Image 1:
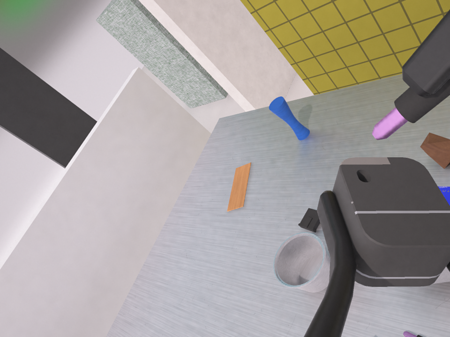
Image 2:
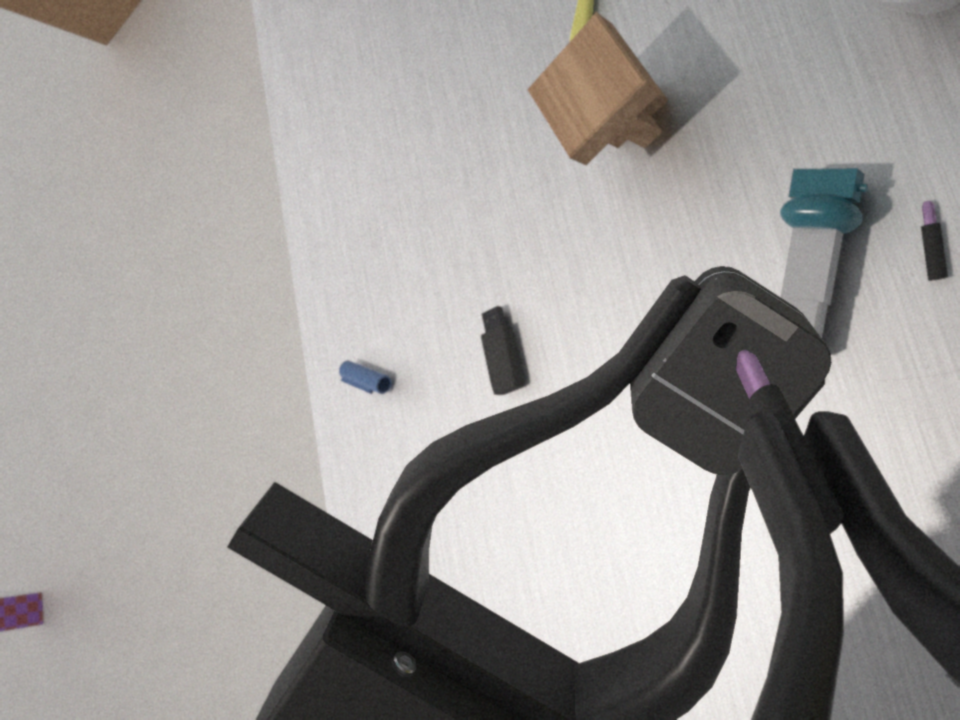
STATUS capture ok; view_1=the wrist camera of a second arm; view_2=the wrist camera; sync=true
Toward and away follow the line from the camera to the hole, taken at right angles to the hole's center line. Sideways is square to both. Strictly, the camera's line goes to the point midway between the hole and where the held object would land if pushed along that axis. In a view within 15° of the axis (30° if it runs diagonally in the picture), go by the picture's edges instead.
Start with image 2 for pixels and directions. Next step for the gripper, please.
Swing the held fitting's tail end 26° to the near side, pivoting on its leading end. Twist it 30° clockwise, as seen from its tail end. Shift the held fitting 1 mm left and 1 mm to the far side. Then guide it straight in.
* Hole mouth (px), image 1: (363, 175)
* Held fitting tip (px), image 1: (375, 136)
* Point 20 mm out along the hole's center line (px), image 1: (387, 108)
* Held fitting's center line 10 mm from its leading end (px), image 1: (408, 108)
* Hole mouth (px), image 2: (725, 335)
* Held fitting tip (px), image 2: (742, 355)
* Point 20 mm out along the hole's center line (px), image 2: (746, 384)
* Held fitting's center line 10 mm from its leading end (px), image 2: (766, 405)
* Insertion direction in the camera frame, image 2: [0.15, -0.36, 0.92]
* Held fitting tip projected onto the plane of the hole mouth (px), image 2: (730, 329)
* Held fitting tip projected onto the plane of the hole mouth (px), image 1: (362, 172)
